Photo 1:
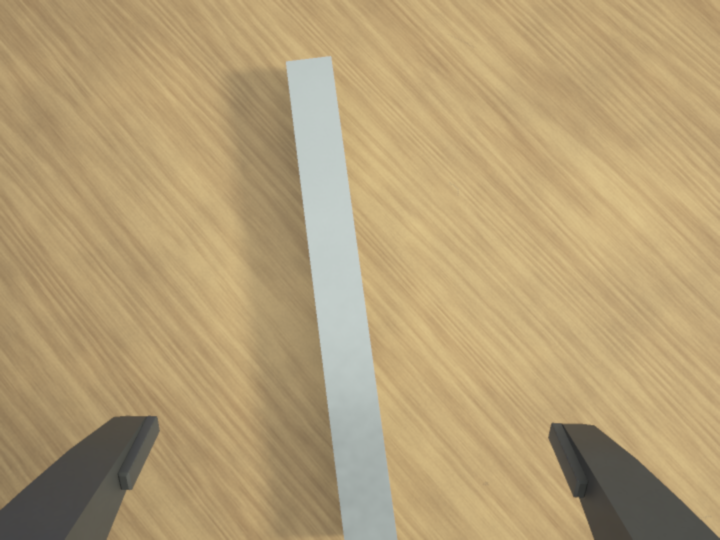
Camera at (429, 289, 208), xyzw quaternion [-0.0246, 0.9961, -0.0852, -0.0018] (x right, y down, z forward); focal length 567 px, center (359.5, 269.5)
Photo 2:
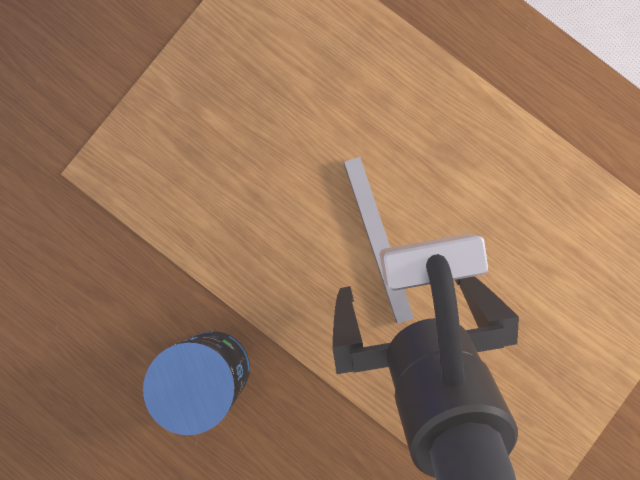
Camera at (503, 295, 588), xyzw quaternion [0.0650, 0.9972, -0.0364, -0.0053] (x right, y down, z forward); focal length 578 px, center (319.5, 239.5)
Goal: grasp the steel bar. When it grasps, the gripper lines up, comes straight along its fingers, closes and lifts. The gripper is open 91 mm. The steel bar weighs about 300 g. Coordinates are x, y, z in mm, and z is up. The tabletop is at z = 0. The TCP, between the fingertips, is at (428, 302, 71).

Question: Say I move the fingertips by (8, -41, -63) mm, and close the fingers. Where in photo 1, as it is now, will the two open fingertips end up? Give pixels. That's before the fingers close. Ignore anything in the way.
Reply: (209, 285) and (465, 290)

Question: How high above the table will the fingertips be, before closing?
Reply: 8 mm

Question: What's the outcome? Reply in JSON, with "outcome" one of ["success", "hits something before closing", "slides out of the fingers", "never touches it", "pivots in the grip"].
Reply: {"outcome": "success"}
